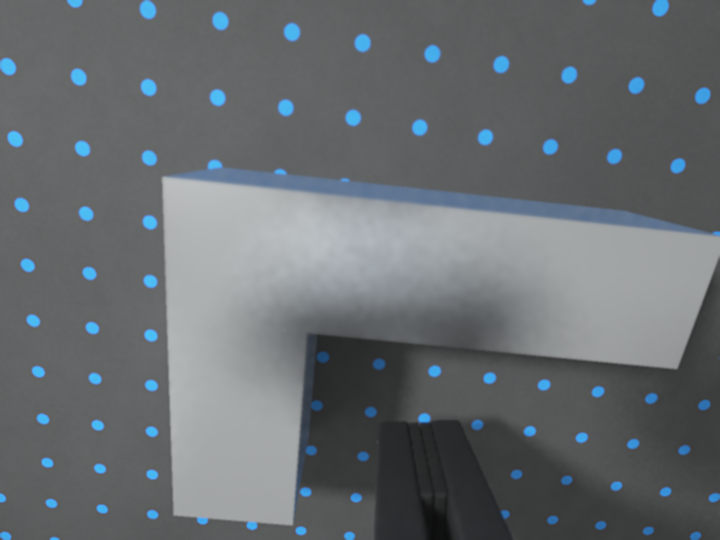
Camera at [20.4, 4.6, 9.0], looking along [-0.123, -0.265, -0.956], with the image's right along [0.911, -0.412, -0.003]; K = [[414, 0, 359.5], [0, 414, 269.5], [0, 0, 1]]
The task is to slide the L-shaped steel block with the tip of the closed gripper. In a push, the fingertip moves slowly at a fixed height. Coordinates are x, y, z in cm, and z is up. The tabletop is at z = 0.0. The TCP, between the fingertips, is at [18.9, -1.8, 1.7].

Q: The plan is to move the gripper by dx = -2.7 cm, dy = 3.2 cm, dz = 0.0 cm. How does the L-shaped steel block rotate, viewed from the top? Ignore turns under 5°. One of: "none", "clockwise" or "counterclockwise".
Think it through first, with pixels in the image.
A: The push goes from [419, 459] to [232, 383].
In the image, it goes mostly left.
The center of mass is at [365, 303]. Projected to the push's height, it's at [365, 311].
The push's line passes below the center of mass.
Pushing left, below the center of mass, turns it clockwise.
Answer: clockwise
